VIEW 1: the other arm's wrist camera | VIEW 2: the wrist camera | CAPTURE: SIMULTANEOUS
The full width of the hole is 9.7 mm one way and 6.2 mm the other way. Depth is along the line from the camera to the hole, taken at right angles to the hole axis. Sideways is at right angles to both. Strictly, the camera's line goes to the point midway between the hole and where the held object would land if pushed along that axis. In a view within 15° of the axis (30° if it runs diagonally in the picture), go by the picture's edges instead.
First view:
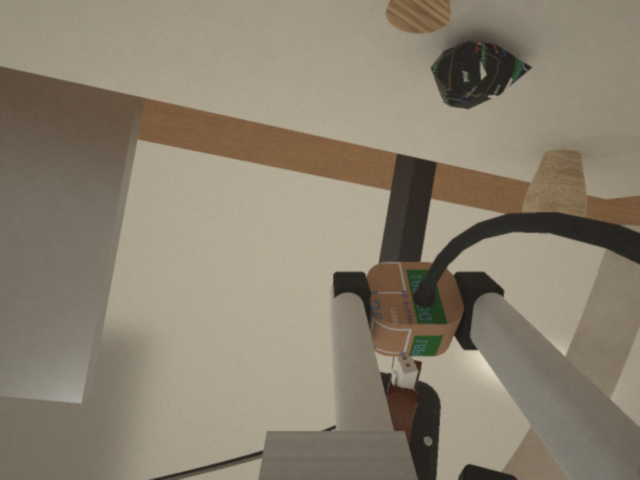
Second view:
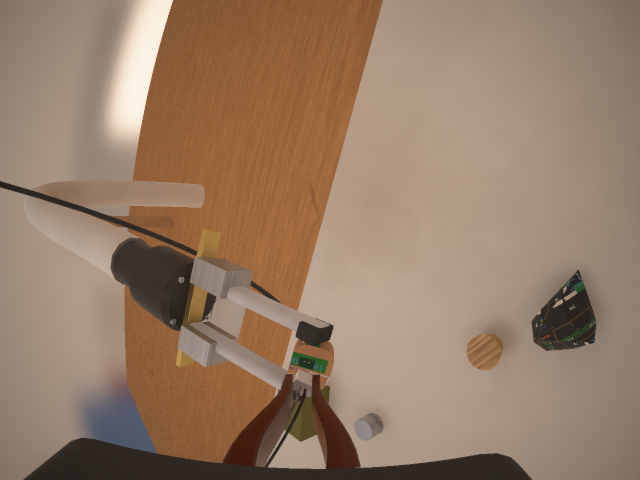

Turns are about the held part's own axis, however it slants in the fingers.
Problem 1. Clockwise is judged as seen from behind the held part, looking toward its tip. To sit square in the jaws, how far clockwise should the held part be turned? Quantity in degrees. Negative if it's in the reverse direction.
-28
